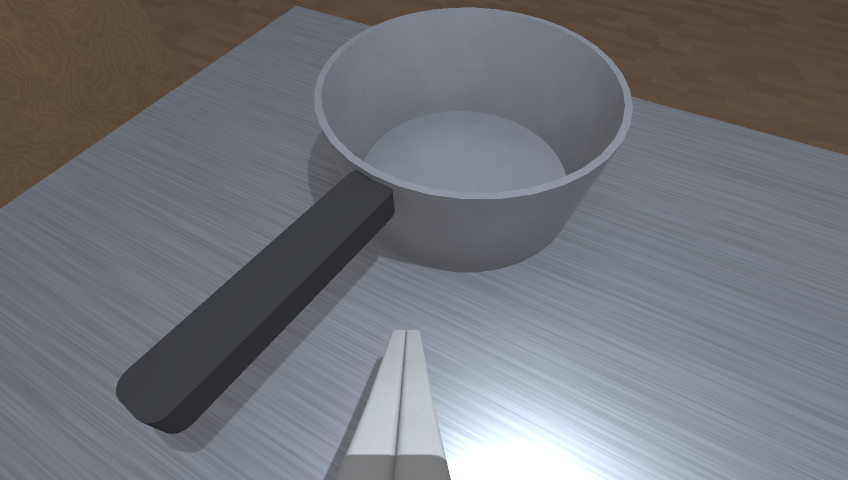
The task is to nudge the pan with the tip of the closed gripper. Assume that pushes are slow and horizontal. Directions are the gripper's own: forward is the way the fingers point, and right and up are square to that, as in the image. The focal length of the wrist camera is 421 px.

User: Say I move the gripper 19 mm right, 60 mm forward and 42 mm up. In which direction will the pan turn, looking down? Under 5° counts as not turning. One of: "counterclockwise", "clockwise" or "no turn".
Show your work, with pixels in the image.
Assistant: The push goes from (406, 335) to (447, 193).
In the image, it goes mostly up.
The center of mass is at (459, 154). Projected to the push's height, it's at (460, 136).
The push's line passes through the center of mass.
Pushing up, through the center of mass, slides it with almost no turn.
Answer: no turn

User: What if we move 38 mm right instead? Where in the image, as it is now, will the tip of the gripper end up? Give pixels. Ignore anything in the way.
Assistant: (505, 334)

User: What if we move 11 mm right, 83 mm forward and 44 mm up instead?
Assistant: (428, 181)
